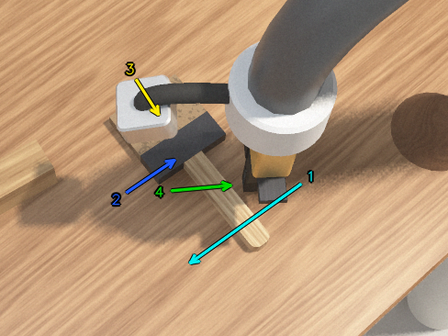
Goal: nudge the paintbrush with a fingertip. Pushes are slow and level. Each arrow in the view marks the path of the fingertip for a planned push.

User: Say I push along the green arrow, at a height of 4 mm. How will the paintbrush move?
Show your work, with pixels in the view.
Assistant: The push goes from [171, 190] to [230, 185].
In the view, it goes mostly right.
The center of mass is at [185, 150].
The push's line passes below the center of mass.
Pushing right, below the center of mass, turns it counterclockwise.
Answer: It slides, and turns counterclockwise by about 20° (seen from above).
